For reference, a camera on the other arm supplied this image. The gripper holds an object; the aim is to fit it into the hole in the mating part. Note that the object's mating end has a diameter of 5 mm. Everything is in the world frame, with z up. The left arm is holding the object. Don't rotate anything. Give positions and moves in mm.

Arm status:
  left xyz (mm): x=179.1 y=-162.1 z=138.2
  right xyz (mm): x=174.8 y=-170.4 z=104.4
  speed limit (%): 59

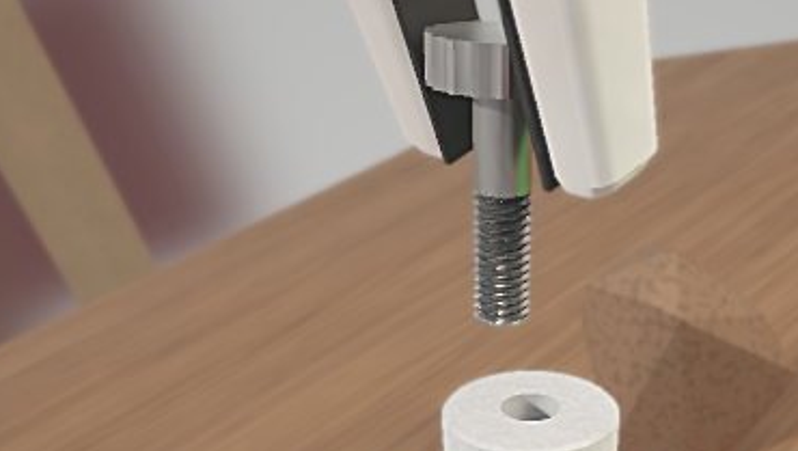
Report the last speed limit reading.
59%
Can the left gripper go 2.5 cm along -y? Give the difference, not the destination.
x=0.0 y=-25.0 z=0.0
